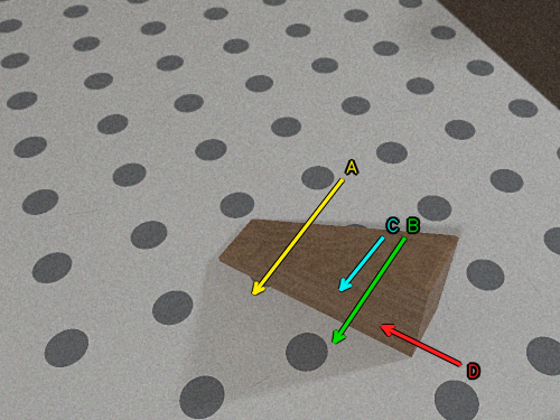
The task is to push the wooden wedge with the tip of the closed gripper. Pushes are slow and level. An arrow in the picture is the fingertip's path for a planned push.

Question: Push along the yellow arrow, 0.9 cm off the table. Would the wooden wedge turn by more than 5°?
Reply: Yes.

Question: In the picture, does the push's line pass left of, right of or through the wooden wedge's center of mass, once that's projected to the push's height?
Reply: Left of it

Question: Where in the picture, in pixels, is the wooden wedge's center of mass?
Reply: (354, 276)

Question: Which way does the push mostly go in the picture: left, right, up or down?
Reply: down
